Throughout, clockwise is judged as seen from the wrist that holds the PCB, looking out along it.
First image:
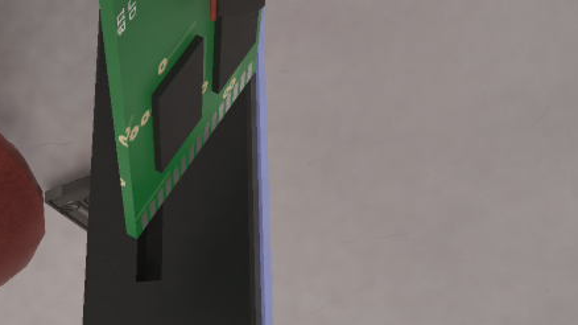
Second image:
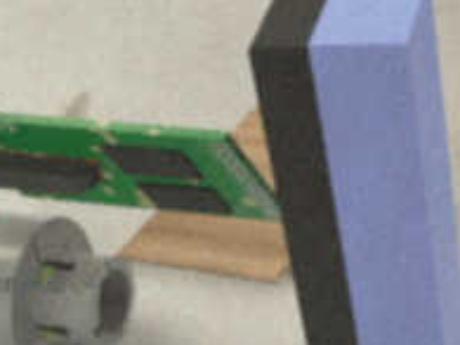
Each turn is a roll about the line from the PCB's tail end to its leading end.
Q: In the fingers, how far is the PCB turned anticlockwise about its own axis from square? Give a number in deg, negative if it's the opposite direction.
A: -31
